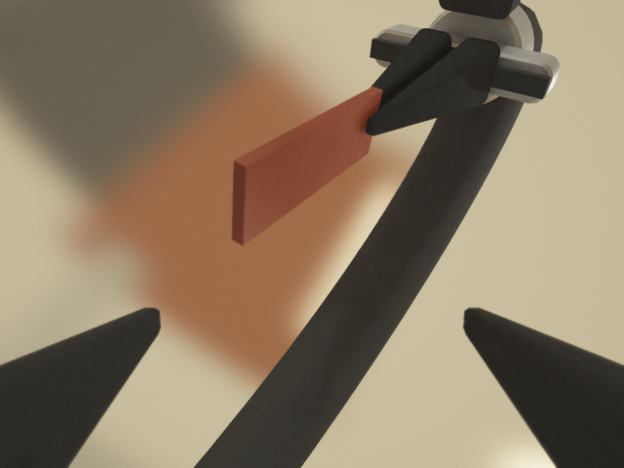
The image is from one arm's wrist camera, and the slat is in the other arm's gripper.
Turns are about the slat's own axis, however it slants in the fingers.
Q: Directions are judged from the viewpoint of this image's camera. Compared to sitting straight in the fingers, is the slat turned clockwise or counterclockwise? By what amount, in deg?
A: Clockwise, 4°
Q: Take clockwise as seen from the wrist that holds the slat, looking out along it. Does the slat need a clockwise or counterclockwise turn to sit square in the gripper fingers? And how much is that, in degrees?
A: Clockwise, 4°
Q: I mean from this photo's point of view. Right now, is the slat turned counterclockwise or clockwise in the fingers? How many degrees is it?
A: Clockwise, 4°
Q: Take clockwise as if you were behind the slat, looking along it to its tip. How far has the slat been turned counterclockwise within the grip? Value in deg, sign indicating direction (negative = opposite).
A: 4
